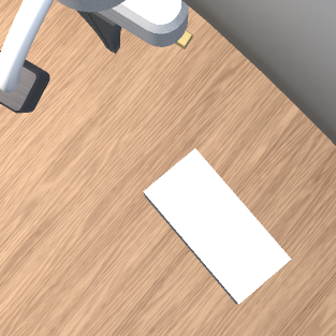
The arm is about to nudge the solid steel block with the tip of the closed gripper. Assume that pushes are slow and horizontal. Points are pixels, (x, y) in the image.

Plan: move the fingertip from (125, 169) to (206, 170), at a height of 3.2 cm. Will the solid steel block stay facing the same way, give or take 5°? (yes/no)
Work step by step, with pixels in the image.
In the image, it goes mostly right.
The center of mass is at (215, 227).
The push's line passes above the center of mass.
Pushing right, above the center of mass, turns it clockwise.
Answer: no
